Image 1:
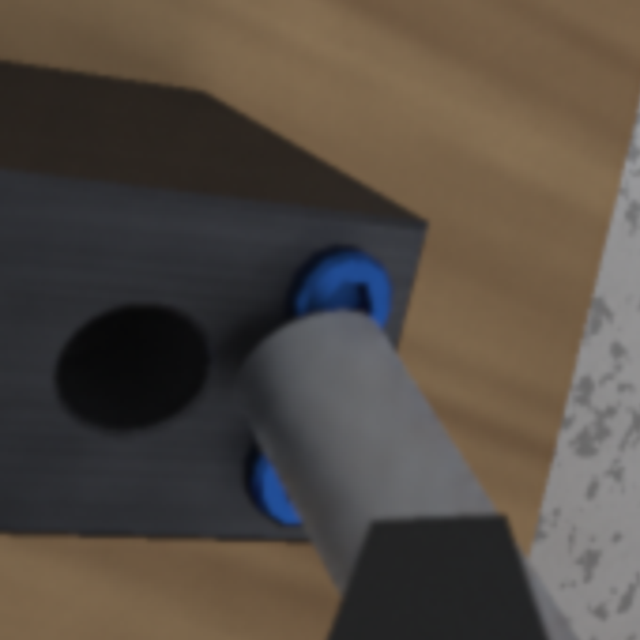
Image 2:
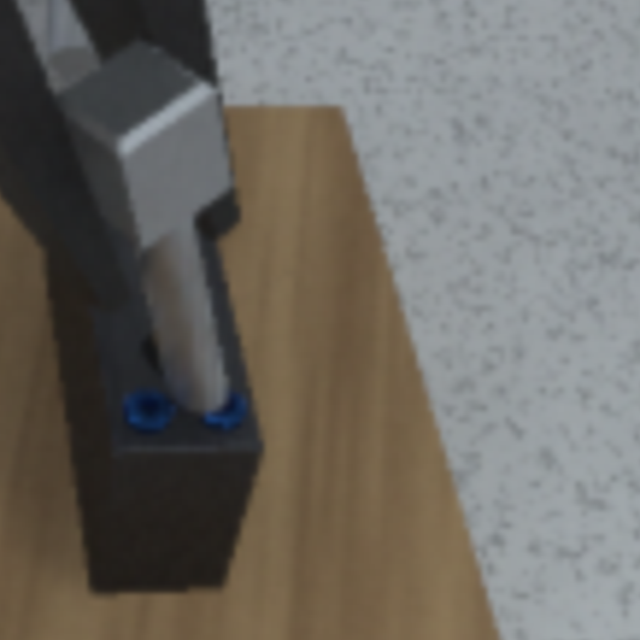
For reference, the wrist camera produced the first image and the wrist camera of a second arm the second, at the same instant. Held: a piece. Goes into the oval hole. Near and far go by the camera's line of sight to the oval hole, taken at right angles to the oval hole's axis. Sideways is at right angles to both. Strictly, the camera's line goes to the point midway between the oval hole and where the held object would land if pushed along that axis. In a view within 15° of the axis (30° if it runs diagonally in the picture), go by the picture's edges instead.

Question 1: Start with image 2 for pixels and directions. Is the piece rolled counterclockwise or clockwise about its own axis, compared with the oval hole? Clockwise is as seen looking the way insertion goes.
counterclockwise
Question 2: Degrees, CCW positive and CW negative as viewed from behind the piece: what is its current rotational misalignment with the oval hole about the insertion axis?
30°
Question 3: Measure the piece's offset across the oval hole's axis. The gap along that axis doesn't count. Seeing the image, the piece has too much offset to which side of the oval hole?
The right
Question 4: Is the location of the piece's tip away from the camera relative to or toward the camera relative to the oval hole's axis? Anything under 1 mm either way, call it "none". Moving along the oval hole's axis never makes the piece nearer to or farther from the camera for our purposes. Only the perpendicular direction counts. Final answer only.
toward
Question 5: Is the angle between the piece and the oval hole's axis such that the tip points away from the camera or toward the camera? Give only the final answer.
away
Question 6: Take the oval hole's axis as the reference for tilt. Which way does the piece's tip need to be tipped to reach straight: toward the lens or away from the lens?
Toward the lens, by 5°.
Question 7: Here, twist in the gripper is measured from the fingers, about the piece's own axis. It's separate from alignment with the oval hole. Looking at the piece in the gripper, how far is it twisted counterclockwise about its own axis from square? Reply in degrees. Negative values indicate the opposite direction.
1
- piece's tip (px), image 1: (309, 364)
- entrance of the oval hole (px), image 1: (137, 370)
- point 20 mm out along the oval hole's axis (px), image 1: (310, 525)
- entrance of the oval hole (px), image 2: (170, 349)
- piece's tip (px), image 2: (197, 388)
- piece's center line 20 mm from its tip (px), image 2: (172, 276)
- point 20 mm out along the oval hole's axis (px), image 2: (193, 232)
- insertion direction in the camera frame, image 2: [-0.09, 0.53, 0.84]
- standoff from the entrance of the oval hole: 2.5 mm
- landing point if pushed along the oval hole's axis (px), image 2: (194, 402)
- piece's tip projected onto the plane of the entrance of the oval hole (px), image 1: (288, 348)
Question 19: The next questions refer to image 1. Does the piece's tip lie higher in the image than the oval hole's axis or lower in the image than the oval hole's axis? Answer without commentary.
higher
